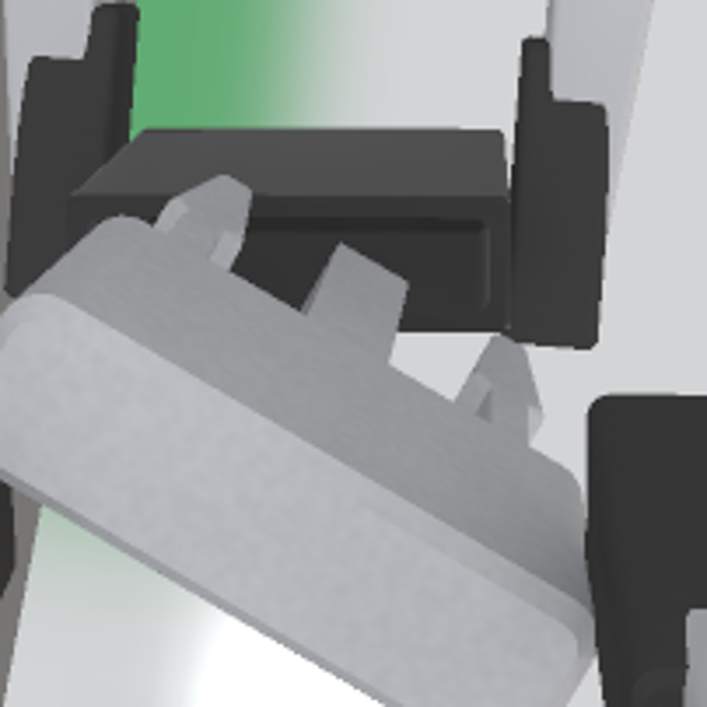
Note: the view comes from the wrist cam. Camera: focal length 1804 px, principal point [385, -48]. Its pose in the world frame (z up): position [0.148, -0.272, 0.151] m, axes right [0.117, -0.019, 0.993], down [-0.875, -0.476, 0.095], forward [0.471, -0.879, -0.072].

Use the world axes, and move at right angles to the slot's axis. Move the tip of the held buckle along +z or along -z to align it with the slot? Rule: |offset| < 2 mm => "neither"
-z

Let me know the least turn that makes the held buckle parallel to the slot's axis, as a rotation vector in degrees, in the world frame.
[1, 1, 1]

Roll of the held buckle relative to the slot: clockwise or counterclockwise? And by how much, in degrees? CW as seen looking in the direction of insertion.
30° clockwise

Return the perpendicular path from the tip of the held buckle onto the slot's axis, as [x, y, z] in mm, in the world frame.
[1.5, 1.1, -5.1]

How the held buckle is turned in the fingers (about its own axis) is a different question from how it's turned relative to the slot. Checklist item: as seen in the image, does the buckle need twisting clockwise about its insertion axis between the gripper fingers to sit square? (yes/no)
No

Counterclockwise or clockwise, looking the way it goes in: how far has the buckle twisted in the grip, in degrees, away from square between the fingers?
clockwise, 30 degrees

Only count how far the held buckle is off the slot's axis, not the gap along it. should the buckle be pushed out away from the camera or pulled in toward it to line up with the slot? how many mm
pulled in toward the camera, 0.6 mm

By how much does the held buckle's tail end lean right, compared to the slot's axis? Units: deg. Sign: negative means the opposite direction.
-1

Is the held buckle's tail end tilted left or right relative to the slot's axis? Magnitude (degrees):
1° left

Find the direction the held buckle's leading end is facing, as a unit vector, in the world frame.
[0.53, -0.85, -0.01]
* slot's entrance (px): [287, 264]
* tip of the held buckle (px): [353, 298]
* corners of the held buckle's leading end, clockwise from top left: [220, 171], [529, 350], [485, 425], [178, 245]
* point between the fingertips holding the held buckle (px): [297, 485]
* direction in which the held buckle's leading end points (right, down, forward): [0.07, -0.06, 1.00]

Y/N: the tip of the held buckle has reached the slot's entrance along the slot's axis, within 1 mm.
yes
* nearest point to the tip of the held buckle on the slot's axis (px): [286, 266]
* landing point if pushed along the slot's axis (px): [353, 296]
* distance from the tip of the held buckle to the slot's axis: 5.5 mm
